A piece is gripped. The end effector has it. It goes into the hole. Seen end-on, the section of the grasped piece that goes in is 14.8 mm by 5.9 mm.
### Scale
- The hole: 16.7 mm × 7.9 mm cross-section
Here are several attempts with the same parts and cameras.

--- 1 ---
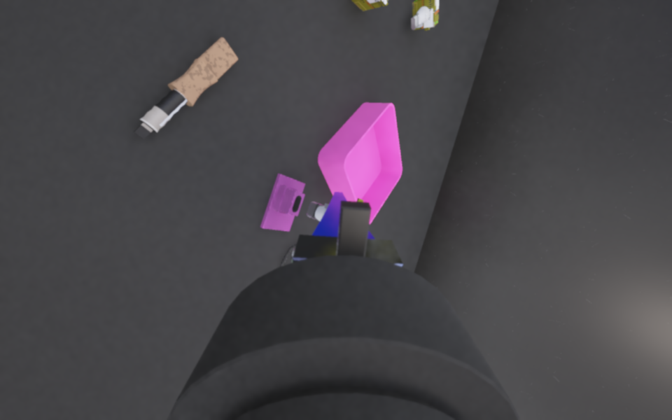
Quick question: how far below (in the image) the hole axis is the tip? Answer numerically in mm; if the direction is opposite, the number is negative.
-0.3
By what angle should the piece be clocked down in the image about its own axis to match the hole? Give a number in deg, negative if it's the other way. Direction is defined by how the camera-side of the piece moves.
0
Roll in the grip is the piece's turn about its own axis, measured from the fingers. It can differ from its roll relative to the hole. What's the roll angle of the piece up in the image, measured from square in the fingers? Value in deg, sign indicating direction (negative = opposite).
24
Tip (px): (310, 208)
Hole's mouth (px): (296, 204)
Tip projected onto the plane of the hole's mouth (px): (297, 203)

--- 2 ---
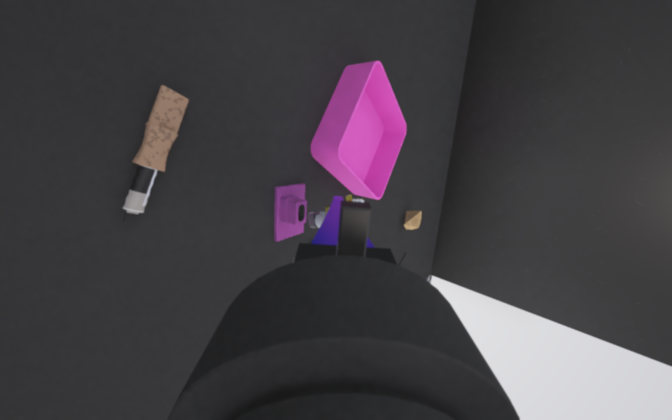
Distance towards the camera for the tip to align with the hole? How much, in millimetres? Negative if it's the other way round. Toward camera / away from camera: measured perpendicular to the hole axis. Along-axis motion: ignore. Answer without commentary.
1.5
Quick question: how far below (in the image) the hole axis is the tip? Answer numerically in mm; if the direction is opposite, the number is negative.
3.3
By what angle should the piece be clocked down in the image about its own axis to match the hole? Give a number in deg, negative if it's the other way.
-4
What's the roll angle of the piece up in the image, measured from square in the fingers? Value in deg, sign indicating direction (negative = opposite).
0
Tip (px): (310, 219)
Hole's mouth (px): (301, 213)
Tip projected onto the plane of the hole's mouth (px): (301, 216)

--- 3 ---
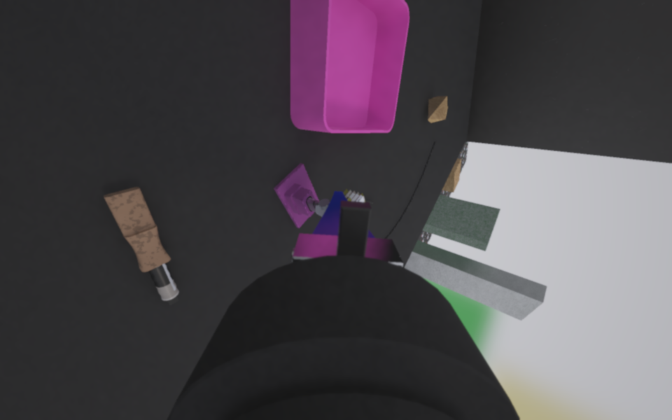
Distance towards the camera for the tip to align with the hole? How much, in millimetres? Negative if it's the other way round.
-0.9
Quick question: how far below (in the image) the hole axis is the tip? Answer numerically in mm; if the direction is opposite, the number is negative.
0.3
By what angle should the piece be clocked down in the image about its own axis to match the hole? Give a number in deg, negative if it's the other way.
0
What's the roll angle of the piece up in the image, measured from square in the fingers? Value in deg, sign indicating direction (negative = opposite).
-31
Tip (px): (310, 204)
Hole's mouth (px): (310, 204)
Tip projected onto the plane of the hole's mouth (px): (310, 204)

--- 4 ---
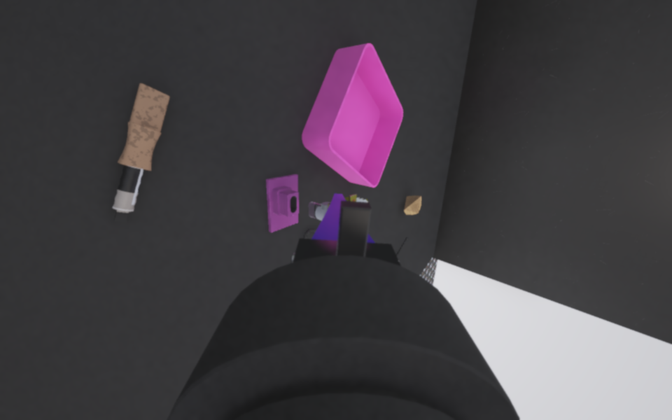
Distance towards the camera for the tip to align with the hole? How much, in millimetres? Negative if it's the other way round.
2.1
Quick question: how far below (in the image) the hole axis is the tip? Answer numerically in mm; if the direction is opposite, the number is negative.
-1.2
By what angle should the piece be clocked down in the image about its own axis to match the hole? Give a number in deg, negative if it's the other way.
0
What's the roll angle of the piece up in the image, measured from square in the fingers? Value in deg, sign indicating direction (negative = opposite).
0
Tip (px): (310, 209)
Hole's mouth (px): (293, 204)
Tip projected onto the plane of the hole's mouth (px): (295, 203)

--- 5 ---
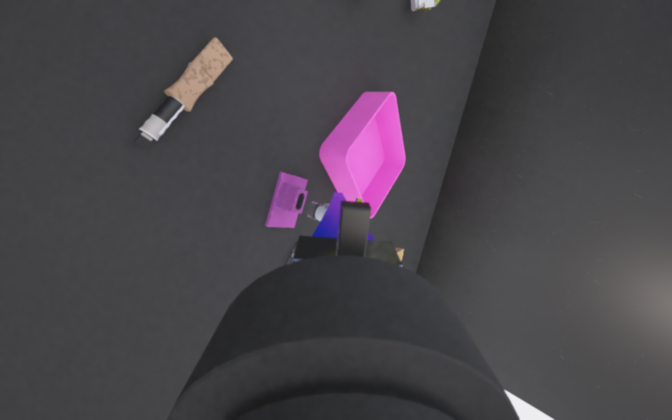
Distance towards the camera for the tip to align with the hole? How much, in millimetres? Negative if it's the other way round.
-1.7
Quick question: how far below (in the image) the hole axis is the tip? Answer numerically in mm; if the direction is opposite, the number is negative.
3.3
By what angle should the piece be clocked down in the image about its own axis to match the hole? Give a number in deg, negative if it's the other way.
0
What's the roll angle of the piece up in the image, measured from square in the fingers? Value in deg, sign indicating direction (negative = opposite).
20
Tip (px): (310, 209)
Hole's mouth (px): (300, 201)
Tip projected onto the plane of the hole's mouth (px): (297, 204)

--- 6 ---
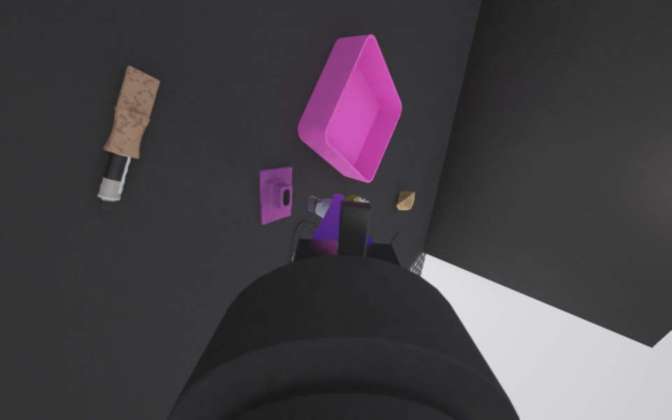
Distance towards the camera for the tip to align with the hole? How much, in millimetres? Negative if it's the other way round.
4.2
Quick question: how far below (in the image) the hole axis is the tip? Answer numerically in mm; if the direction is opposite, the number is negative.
-3.9
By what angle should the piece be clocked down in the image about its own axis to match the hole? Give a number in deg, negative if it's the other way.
-3
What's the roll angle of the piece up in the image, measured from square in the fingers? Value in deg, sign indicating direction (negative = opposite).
-4
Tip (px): (310, 203)
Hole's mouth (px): (286, 197)
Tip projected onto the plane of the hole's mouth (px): (291, 195)
